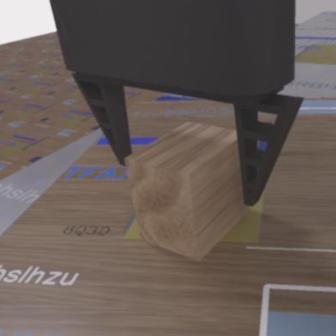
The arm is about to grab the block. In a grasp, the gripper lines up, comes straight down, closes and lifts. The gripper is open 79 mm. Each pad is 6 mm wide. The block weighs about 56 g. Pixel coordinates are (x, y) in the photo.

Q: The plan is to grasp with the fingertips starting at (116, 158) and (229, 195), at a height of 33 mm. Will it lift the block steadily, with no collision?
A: Yes
